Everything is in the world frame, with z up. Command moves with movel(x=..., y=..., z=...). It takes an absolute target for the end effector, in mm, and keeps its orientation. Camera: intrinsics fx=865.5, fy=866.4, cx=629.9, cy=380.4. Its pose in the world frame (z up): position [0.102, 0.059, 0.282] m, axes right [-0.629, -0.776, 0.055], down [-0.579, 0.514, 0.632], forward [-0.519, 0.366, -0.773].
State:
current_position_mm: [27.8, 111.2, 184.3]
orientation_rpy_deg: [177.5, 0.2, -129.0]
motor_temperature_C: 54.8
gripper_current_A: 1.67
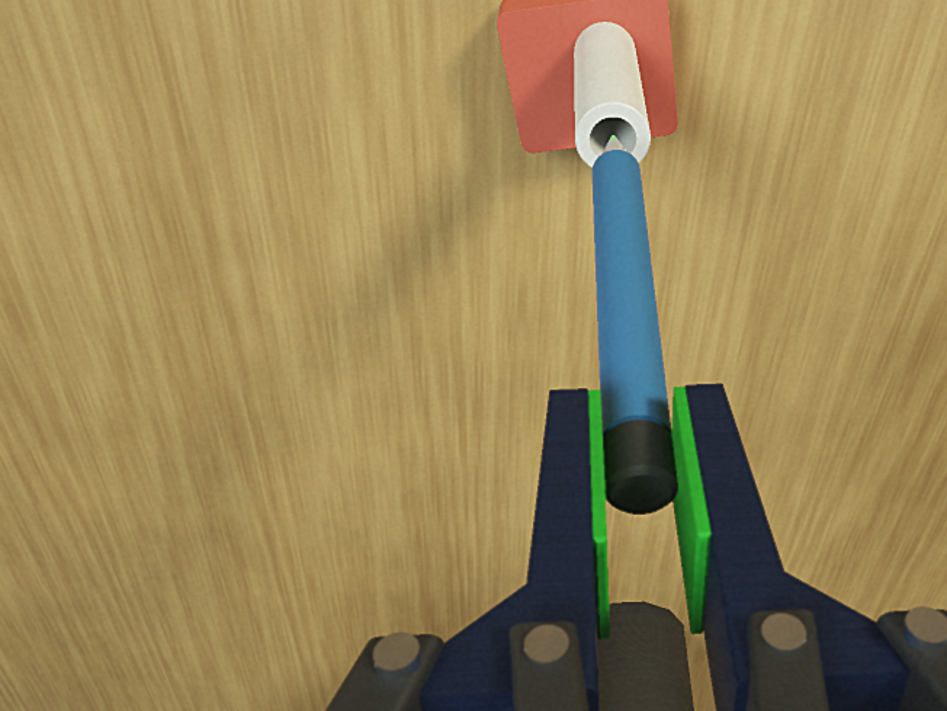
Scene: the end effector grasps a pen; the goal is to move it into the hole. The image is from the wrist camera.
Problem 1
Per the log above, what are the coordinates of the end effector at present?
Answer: [27.8, 111.2, 184.3]

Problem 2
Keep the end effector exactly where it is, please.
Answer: movel(x=27.8, y=111.2, z=184.3)
